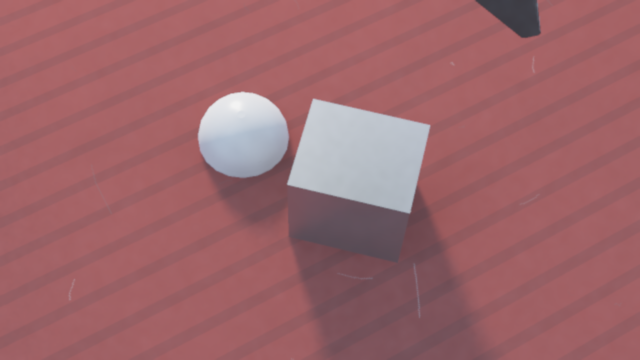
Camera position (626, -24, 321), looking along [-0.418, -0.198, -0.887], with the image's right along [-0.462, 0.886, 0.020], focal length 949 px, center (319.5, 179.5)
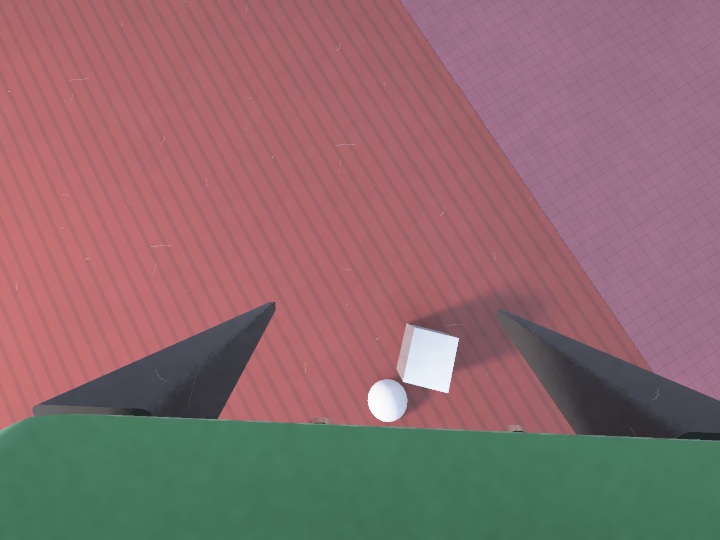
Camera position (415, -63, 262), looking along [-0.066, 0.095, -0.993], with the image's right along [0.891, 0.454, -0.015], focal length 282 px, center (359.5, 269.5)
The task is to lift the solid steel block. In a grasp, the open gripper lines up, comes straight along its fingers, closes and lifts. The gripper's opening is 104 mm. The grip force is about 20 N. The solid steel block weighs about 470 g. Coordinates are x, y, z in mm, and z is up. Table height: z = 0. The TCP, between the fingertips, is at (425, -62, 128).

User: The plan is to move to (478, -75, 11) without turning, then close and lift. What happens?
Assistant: It's held firmly, and lifts cleanly.

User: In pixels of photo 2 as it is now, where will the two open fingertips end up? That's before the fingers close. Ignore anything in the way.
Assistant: (362, 345) and (483, 349)

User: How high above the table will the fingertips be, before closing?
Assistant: 11 mm

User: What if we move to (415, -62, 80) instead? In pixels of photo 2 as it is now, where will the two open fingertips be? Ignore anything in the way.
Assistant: (284, 297) and (446, 302)

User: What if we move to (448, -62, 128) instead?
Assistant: (318, 328) and (543, 336)

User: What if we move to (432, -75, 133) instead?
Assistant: (271, 340) and (504, 348)

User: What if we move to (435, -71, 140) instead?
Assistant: (277, 336) and (523, 345)
